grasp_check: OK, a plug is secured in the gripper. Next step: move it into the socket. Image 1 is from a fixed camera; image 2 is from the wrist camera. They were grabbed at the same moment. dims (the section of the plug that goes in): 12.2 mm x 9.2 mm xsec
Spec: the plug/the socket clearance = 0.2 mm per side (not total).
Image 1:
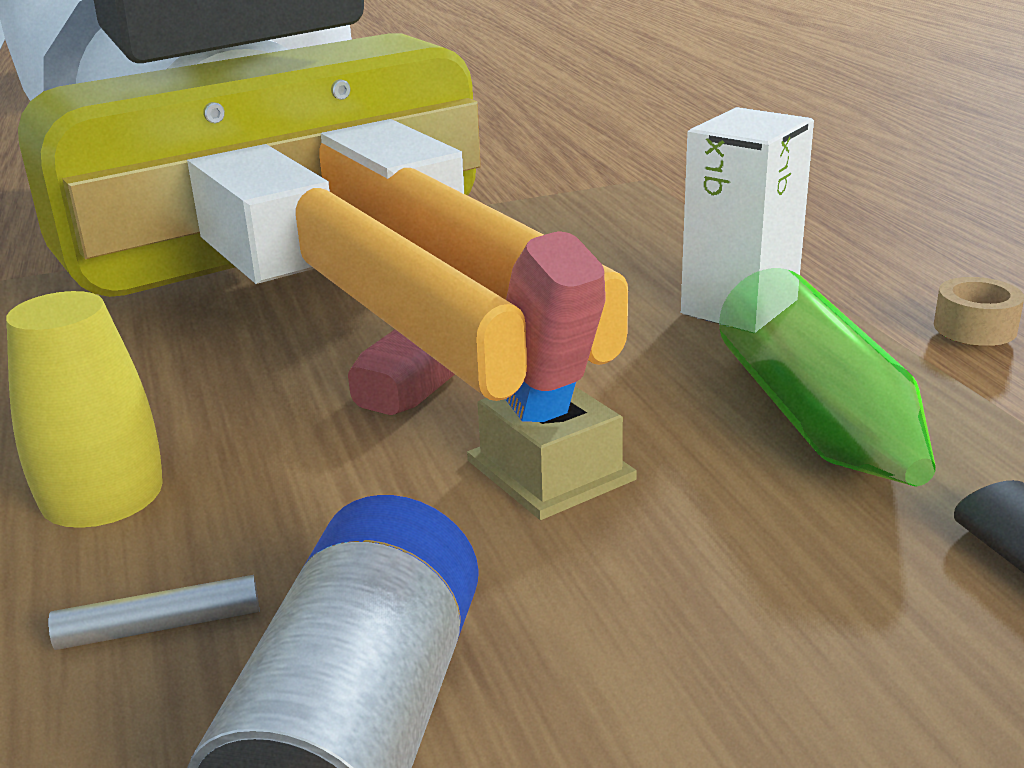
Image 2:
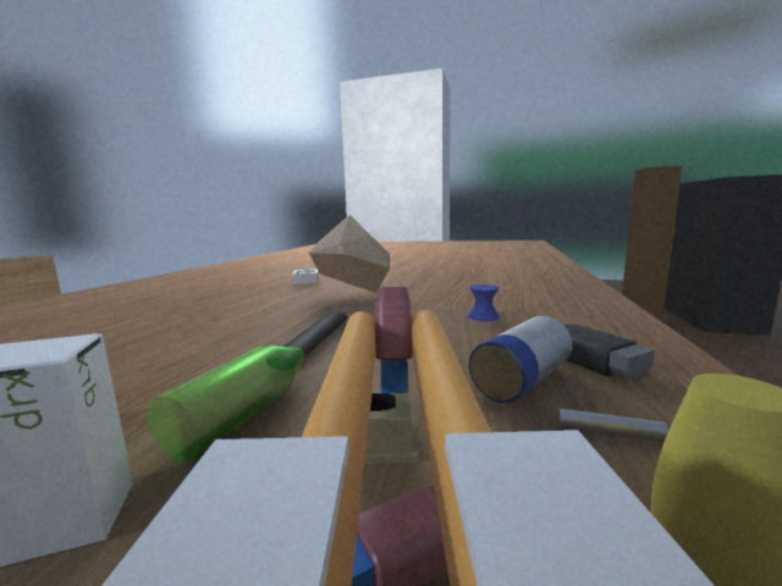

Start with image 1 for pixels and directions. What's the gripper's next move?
Swing the plug's tail end 11° left and 18° away from the camera, pivoting on its tip. Shift the plug 4 mm right and 3 mm away from the camera. Then slide it straight in.
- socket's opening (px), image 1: (548,407)
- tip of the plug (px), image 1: (529,399)
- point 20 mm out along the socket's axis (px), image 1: (546,314)
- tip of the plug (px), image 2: (394,391)
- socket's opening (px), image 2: (382,401)
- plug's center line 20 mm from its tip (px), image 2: (393,333)
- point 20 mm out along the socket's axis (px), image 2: (380,347)
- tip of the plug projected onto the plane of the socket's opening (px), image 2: (395,400)
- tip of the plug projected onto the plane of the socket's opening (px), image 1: (530,414)

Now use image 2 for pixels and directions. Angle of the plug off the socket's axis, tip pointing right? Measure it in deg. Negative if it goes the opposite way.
-1
